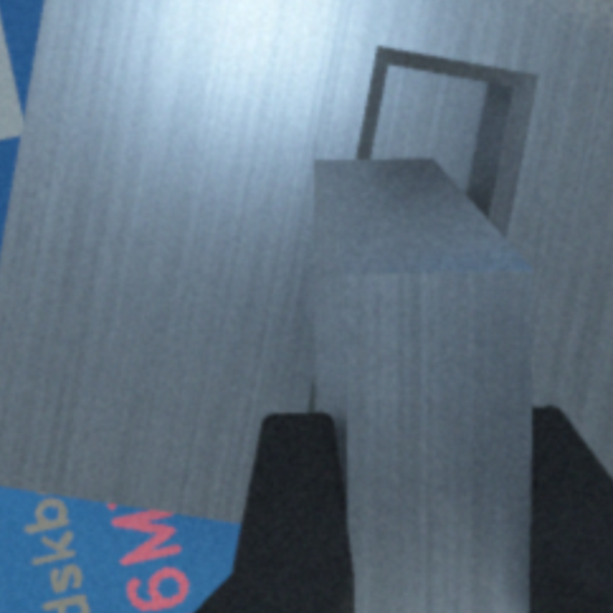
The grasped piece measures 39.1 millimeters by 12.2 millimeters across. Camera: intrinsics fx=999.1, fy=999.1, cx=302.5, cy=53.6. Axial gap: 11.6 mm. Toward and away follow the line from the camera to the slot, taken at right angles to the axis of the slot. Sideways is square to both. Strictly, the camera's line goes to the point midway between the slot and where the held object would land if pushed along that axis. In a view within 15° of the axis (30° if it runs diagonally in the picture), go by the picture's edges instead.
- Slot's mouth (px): [420, 256]
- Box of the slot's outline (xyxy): [323, 65, 518, 441]
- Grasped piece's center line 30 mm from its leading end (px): [420, 500]
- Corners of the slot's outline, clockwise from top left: [390, 65], [518, 89], [449, 441], [323, 421]
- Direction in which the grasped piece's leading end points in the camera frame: [-0.05, -0.09, 0.99]
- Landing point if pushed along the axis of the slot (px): [361, 310]
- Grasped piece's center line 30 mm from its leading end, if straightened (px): [421, 486]
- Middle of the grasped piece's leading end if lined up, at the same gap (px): [438, 284]

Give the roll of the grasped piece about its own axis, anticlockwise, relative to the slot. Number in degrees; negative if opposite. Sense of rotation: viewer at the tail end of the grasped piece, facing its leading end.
11

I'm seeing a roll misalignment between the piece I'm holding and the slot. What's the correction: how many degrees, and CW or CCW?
11° CW

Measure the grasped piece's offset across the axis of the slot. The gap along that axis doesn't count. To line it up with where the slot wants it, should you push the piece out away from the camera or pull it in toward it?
Pull in

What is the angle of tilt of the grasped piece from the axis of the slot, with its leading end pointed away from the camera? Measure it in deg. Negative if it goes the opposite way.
-2

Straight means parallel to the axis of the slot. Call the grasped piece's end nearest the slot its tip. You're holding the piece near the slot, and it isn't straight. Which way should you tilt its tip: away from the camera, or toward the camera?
away
